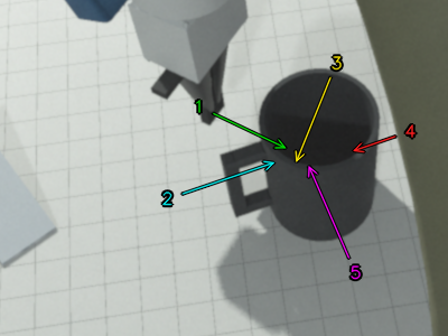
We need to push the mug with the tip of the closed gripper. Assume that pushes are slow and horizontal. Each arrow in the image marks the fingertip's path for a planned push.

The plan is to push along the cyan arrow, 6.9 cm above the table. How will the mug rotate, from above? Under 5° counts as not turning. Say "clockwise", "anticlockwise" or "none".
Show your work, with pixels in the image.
The push goes from (182, 193) to (273, 162).
In the image, it goes mostly right.
The center of mass is at (311, 165). Projected to the push's height, it's at (311, 148).
The push's line passes through the center of mass.
Pushing right, through the center of mass, slides it with almost no turn.
Answer: none
